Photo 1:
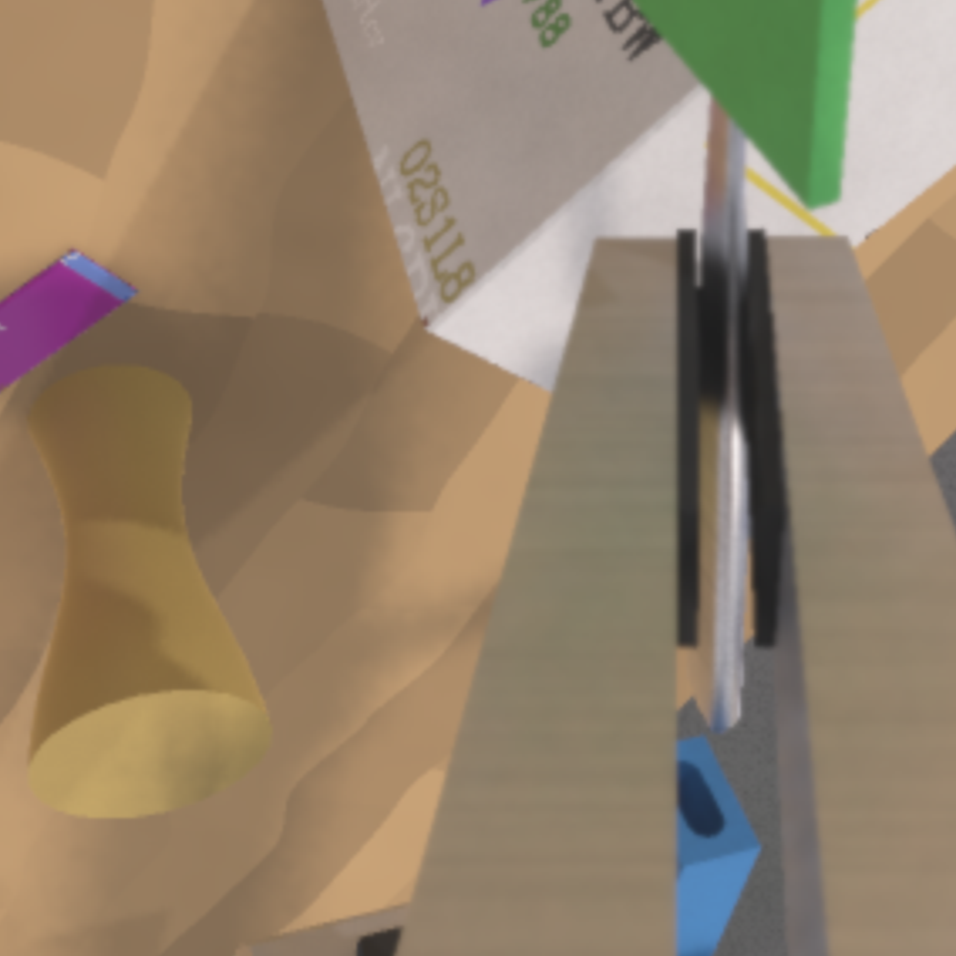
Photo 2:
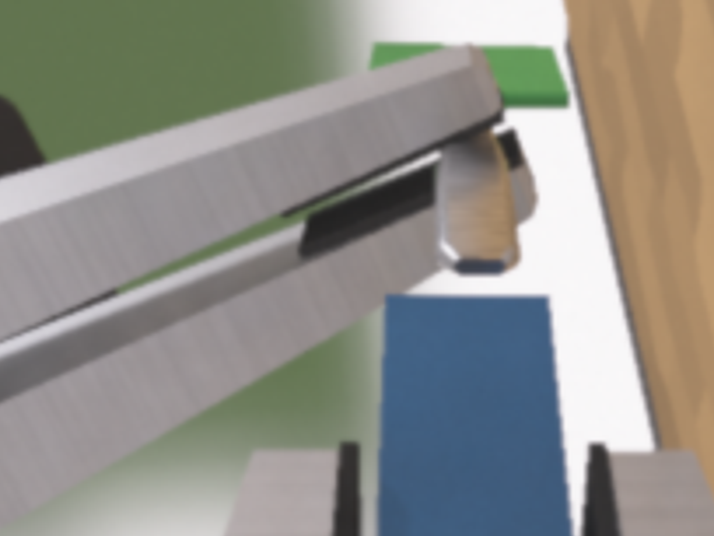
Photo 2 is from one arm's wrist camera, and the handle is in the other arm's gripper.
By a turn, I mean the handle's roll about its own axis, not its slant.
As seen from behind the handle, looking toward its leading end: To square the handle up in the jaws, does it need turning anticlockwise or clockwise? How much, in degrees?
24° clockwise
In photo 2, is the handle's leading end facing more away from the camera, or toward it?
Toward
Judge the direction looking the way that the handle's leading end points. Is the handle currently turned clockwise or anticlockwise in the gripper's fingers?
Anticlockwise
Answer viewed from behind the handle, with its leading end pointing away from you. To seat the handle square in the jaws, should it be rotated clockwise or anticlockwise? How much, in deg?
24° clockwise
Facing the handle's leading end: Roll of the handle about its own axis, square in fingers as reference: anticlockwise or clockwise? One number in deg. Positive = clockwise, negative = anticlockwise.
+24
